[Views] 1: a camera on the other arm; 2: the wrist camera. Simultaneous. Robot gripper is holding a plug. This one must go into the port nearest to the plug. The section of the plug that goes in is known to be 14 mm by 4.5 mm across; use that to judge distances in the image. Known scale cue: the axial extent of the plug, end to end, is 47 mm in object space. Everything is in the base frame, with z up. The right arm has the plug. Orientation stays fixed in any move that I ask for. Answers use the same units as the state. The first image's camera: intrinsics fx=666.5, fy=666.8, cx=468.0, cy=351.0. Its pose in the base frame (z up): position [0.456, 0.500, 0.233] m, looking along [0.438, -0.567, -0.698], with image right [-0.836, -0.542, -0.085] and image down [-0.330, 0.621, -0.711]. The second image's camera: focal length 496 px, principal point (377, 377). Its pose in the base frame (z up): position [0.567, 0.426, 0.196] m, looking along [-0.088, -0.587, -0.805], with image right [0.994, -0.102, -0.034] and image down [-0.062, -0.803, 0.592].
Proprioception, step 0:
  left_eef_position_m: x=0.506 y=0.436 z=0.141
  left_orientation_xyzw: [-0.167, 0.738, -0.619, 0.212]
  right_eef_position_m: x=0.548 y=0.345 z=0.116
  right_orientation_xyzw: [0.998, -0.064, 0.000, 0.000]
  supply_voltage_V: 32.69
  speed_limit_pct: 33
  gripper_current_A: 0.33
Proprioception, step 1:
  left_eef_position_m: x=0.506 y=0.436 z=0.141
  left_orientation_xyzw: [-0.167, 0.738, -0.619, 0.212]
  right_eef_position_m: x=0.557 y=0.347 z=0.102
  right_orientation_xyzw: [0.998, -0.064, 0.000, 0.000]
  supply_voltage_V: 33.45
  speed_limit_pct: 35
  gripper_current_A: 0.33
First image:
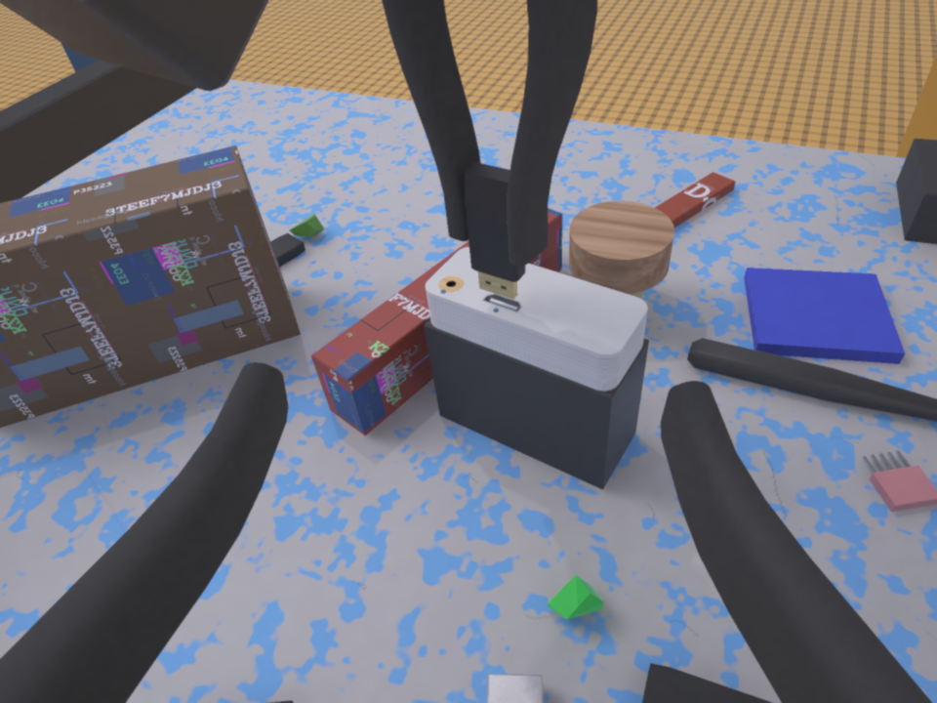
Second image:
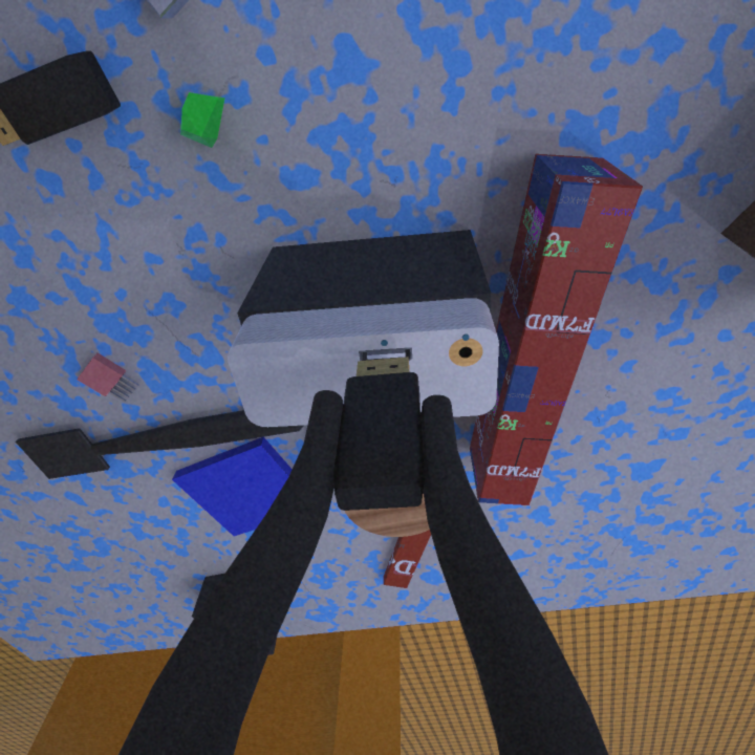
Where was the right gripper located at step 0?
x=0.548 y=0.345 z=0.116

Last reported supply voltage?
33.45 V

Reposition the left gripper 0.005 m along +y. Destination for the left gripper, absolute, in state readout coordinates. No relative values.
x=0.506 y=0.441 z=0.141

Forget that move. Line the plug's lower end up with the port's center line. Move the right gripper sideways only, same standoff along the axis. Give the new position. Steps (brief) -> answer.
Now at x=0.557 y=0.347 z=0.102
Move by x=0.000 y=-0.002 z=0.000
x: 0.557 + 0.000 = 0.557
y: 0.347 - 0.002 = 0.345
z: 0.102 + 0.000 = 0.102
Answer: x=0.557 y=0.345 z=0.102
